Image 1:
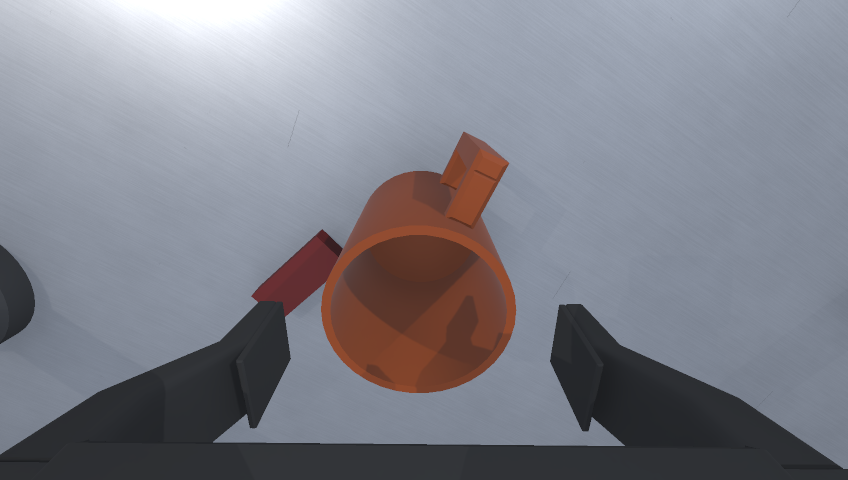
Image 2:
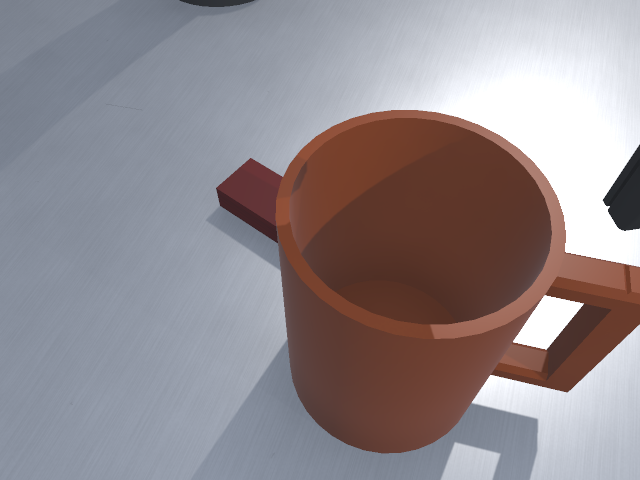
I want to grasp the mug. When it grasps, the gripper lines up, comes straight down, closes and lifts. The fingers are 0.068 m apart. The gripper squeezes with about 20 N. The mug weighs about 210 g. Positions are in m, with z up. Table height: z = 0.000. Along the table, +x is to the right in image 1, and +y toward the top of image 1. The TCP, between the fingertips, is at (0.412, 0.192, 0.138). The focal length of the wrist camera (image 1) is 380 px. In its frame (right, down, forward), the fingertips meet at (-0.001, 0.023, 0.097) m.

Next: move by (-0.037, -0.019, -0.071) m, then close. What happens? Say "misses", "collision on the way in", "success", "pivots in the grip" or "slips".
success

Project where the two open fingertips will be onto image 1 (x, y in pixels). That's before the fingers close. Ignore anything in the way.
(263, 273) and (414, 275)

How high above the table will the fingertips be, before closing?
0.067 m

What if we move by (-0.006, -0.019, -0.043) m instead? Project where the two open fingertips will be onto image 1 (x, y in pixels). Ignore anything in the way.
(315, 307) and (494, 309)

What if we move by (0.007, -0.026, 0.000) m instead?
(323, 407) and (566, 410)
